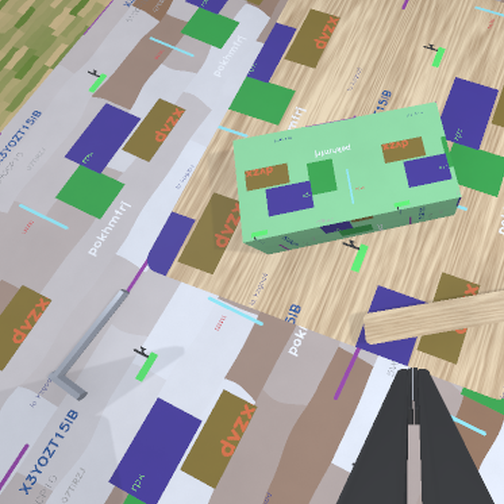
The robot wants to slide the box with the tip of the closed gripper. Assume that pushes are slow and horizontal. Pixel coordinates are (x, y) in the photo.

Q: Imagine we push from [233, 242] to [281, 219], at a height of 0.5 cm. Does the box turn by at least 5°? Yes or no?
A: No
